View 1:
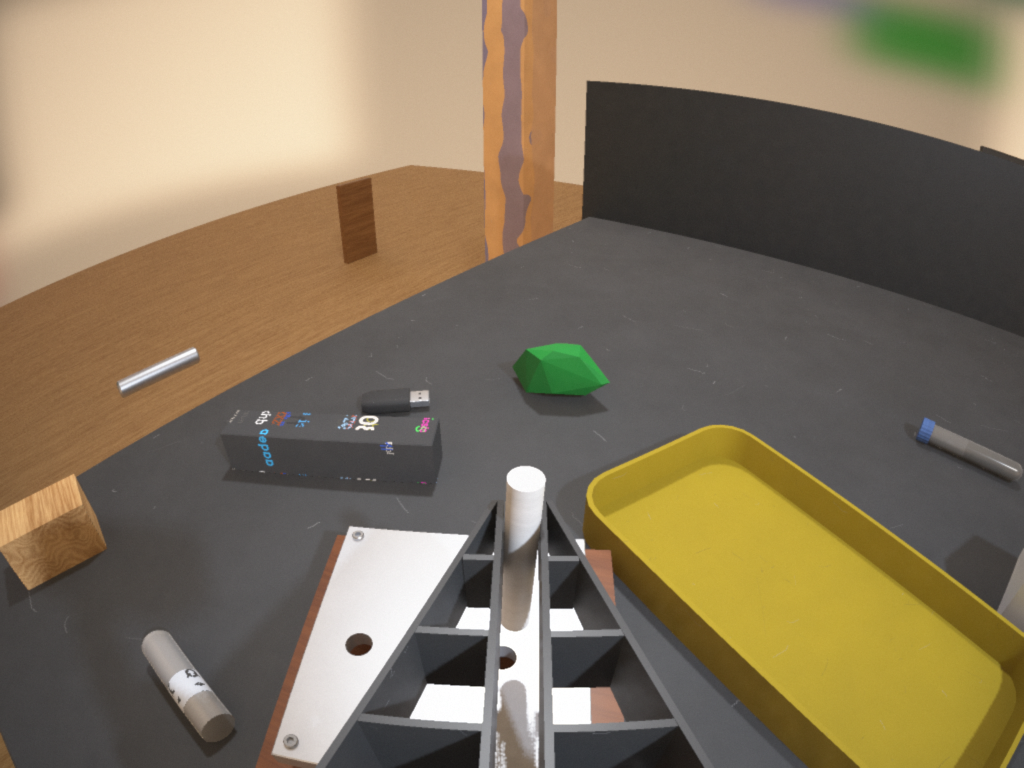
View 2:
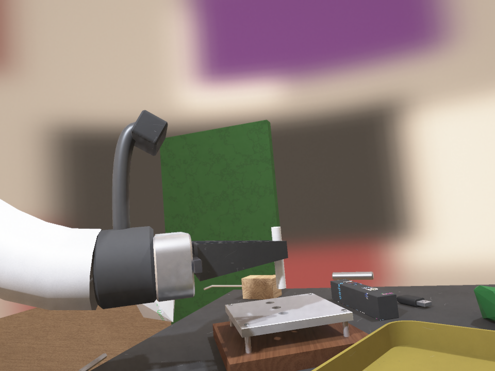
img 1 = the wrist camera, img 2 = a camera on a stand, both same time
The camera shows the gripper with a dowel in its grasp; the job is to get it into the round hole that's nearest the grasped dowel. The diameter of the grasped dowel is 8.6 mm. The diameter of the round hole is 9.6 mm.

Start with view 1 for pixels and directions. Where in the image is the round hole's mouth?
(502, 657)
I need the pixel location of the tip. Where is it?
(514, 619)
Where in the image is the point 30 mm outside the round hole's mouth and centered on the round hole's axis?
(501, 604)
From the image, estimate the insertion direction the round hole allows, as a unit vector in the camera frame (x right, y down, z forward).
[0.00, 0.85, 0.52]
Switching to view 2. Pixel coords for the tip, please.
(281, 287)
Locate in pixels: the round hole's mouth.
(283, 313)
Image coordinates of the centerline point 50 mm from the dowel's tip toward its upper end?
(276, 233)
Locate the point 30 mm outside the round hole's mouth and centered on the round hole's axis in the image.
(280, 280)
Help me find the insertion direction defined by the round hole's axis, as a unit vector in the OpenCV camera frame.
[0.09, 0.99, -0.09]
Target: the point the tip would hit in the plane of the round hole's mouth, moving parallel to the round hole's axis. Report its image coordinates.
(283, 314)
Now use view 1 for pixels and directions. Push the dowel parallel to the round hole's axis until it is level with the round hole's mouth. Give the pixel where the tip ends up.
(514, 660)
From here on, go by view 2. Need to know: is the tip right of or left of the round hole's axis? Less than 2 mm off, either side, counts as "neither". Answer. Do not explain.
neither
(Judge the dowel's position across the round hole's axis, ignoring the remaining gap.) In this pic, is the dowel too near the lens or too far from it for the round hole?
Too near
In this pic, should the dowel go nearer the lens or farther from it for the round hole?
Farther
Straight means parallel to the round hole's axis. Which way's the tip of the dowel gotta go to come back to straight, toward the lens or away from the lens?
Toward
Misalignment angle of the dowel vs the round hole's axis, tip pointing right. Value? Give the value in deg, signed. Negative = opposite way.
0
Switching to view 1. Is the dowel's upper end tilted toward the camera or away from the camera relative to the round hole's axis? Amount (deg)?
toward, 1°
